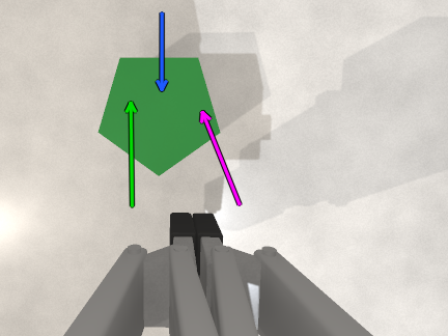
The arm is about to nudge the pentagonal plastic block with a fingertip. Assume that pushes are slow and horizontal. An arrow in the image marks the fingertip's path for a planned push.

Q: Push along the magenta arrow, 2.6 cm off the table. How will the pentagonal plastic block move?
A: It slides, and turns counterclockwise by about 40° (seen from above).
